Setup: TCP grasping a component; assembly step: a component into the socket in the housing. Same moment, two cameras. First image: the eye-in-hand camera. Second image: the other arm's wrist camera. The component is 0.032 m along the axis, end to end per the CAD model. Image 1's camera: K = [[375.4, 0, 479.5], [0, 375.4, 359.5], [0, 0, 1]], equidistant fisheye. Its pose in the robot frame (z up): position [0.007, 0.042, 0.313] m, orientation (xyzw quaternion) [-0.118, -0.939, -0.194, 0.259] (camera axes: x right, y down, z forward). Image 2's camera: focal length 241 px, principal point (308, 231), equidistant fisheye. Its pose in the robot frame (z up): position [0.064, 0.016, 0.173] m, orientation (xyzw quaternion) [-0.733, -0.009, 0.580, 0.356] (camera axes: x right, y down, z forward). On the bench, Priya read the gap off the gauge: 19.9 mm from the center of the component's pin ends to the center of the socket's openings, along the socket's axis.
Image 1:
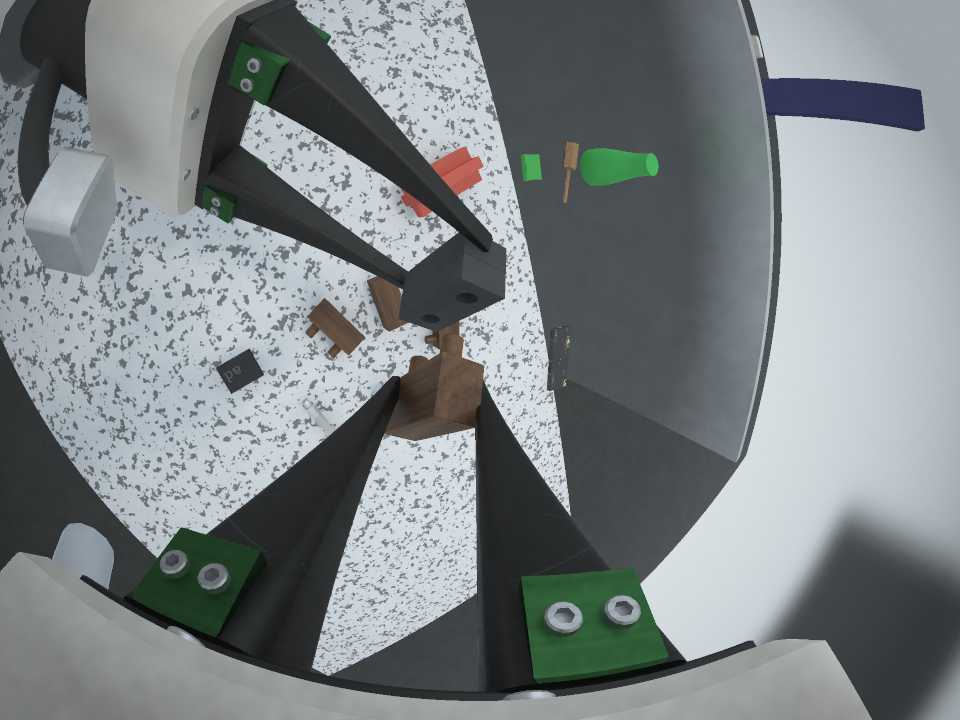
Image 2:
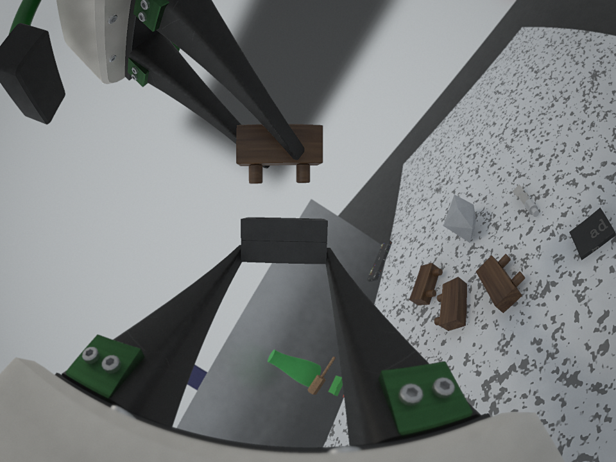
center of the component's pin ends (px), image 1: (435, 349)
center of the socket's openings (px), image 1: (447, 309)
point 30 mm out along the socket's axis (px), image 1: (440, 379)
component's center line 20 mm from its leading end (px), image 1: (427, 399)
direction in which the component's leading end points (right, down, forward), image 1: [0.10, -0.91, 0.39]
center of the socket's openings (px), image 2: (284, 218)
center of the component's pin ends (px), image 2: (279, 183)
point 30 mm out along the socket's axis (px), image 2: (286, 166)
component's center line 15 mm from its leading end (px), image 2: (279, 156)
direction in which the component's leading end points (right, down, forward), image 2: [0.00, 0.98, 0.18]
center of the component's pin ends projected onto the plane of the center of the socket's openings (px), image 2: (278, 219)
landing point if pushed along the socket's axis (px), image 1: (440, 302)

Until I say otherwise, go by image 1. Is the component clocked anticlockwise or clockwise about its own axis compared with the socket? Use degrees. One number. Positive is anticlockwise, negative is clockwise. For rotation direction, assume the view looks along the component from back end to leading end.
5.4

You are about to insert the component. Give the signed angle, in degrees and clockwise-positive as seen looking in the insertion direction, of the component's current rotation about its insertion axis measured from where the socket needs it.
-5.4°

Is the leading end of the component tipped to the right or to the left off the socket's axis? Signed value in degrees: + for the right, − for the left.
3.0

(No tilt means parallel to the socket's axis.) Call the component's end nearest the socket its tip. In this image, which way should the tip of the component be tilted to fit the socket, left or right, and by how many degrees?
Left, 3.0 degrees

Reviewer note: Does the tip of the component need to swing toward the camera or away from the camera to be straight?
The tip needs to swing 4.0° toward the camera.

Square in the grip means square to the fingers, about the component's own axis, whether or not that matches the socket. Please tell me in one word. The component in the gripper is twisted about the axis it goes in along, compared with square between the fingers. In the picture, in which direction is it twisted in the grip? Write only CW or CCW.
CW

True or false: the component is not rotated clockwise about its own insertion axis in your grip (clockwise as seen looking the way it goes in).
False

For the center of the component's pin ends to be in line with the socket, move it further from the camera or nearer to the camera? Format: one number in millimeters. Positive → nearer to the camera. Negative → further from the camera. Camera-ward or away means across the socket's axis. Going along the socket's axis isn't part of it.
-5.7

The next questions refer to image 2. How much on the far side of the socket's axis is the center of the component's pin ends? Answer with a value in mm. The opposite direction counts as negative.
-5.4
